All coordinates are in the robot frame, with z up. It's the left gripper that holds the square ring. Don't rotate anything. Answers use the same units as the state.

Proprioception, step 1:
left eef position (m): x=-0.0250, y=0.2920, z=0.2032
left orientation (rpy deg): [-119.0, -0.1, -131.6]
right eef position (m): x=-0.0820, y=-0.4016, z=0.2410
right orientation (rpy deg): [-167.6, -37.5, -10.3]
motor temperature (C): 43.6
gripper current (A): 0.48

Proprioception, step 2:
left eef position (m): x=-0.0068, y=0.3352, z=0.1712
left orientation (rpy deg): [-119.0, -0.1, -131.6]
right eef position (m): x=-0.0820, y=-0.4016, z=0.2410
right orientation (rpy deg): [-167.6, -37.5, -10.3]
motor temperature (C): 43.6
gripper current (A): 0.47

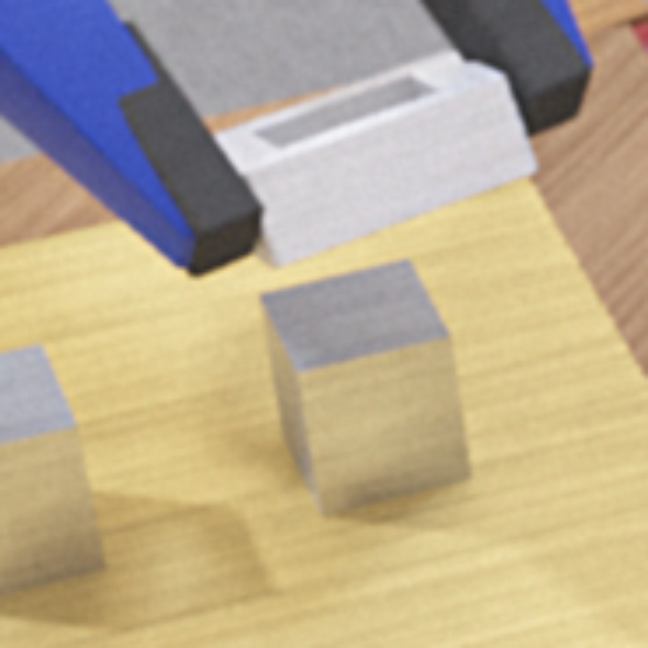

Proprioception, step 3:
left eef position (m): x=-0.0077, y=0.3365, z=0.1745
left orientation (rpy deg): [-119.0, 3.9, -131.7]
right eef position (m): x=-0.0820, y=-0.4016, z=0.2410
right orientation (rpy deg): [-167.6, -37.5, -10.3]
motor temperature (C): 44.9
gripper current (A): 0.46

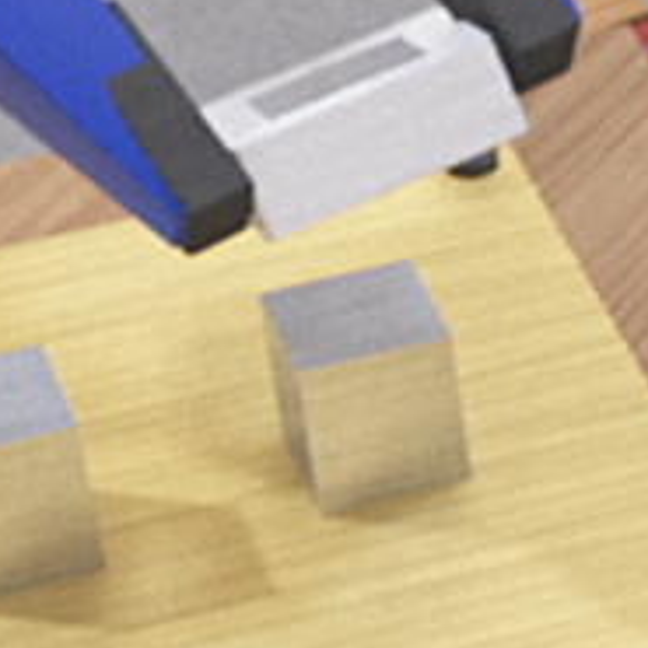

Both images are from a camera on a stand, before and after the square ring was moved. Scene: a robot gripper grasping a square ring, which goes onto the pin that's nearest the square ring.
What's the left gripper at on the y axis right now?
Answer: 0.3365
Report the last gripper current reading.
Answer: 0.46 A
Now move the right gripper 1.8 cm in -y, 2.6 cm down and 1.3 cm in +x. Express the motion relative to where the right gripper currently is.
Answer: x=0.0130, y=-0.0180, z=-0.0260
